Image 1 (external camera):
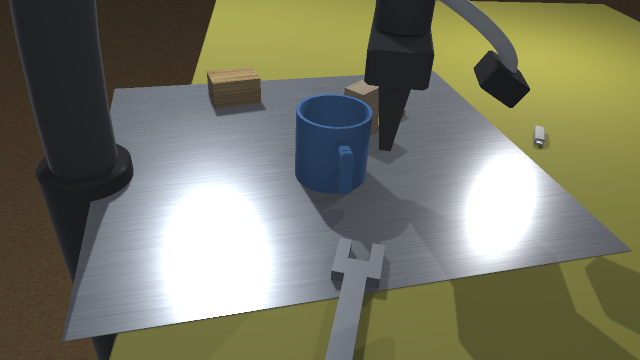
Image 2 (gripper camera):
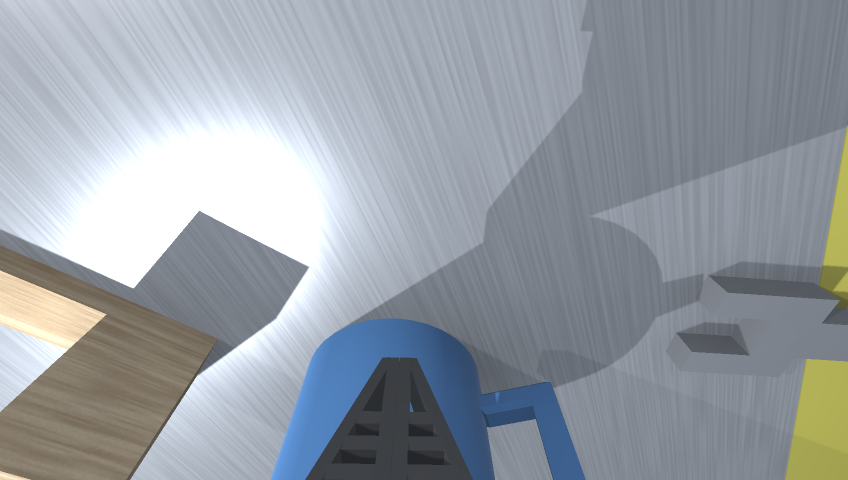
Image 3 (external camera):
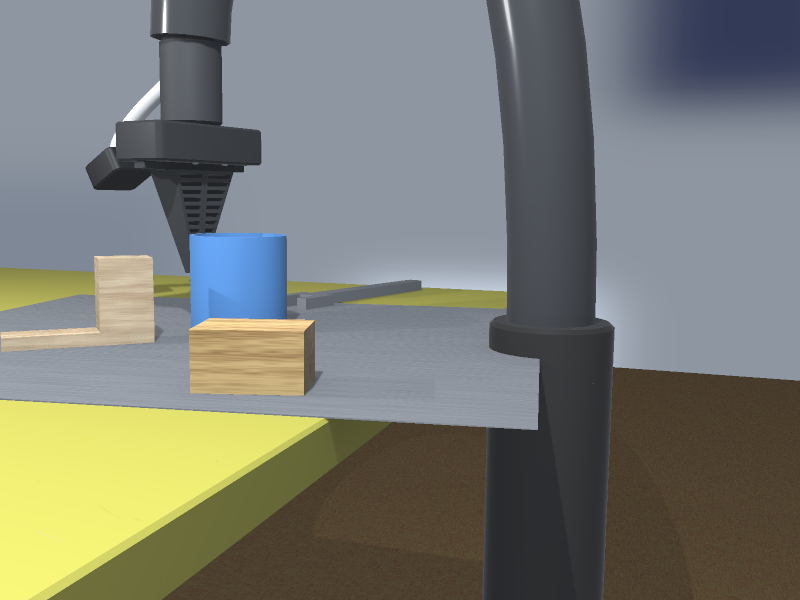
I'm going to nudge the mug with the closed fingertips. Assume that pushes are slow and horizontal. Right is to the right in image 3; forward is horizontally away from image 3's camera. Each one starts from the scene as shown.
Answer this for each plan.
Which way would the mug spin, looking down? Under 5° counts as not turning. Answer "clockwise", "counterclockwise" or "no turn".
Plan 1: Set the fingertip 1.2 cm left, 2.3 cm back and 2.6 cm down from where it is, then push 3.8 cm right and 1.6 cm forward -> clockwise
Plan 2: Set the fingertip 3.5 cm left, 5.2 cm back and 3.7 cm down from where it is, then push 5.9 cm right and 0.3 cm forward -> counterclockwise
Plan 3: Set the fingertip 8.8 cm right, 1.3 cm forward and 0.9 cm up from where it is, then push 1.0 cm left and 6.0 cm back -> clockwise
